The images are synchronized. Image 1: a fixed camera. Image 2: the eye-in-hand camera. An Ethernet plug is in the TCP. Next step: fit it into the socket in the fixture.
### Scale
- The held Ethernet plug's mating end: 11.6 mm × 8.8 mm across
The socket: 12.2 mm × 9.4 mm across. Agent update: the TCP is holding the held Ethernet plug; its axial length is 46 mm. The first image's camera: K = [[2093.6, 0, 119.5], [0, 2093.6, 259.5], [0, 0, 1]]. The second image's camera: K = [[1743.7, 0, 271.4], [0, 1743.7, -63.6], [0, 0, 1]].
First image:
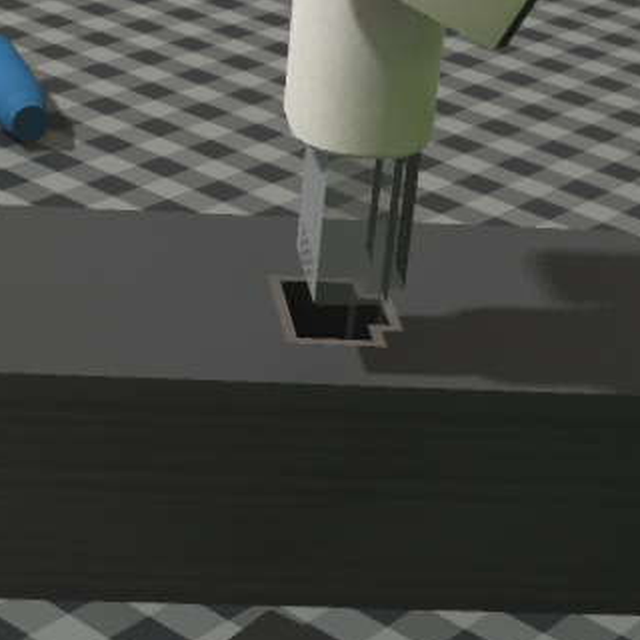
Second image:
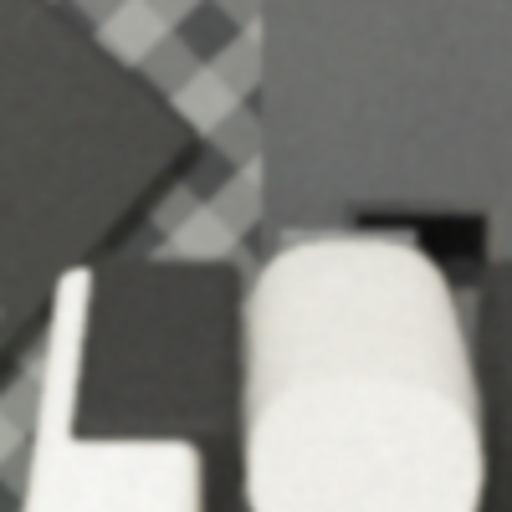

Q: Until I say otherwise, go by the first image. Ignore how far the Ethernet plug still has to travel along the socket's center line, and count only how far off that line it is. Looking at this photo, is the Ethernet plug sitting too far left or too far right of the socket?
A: It's sitting too far right.
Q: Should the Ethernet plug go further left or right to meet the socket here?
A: left
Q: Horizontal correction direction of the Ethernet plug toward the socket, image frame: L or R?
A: L
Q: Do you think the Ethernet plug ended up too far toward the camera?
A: Yes
